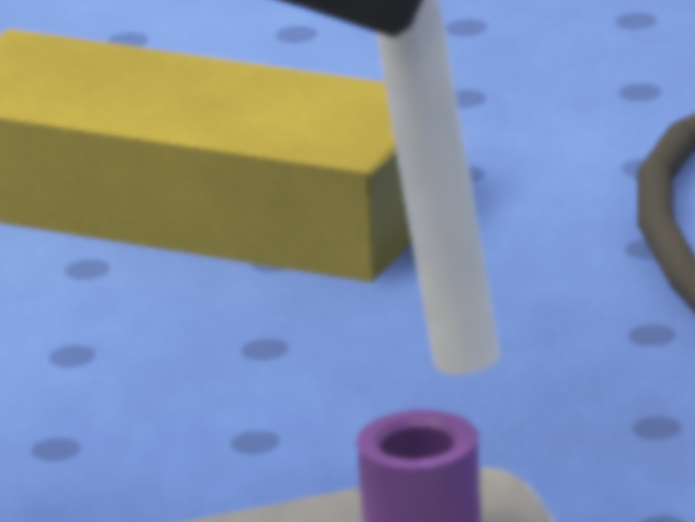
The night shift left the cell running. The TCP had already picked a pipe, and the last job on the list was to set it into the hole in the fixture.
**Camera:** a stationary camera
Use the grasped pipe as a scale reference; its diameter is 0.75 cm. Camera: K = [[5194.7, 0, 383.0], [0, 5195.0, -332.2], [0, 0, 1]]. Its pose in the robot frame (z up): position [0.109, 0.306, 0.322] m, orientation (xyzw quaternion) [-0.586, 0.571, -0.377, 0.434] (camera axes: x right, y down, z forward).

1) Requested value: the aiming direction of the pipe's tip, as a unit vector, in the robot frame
[-0.05, -0.11, -0.99]
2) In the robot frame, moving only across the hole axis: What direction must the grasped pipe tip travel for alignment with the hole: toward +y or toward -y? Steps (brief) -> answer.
Move to the right ≈ -6.1 mm, along [0.08, -1.00, 0.00]
Move away from the viewer ≈ -1.4 mm, along [1.00, 0.08, 0.00]
y: -6.1 × -1.0 + -1.4 × 0.08 = 6.0 mm
Answer: +y
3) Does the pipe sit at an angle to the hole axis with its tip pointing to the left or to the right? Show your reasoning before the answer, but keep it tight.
Tip at (467, 359)
30 mm back along its center line: (424, 111)
If it were straight, that would be at (454, 114)
The difference has a component of 29.5 px to the left
At about 9.11 px/mm, that's 29.5 / 9.11 = 3.2 mm
Its top leans asin(3.2 / 30) = 6° that way, so its tip points to the right
Answer: Right
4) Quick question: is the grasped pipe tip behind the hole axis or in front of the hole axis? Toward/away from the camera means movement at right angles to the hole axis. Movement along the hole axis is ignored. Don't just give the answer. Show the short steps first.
Tip at (467, 359), hole at (417, 438)
Gap along the axis ≈ 8.7 mm
Pushed straight in, it lands at (470, 429)
Its miss has a component of 6.0 px away from the viewer
Scale that way ≈ 4.27 px/mm
Offset = 6.0 / 4.27 = 1.4 mm
Answer: Behind
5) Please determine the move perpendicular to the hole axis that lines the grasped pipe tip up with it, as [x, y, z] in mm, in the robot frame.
[-1.9, 5.9, 0.0]
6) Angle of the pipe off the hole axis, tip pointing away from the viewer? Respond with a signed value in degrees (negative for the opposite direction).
-3
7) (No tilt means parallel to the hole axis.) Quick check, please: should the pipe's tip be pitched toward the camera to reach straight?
No
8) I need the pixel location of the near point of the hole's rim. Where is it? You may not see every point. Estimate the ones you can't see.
(417, 456)
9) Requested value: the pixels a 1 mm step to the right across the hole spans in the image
8.9
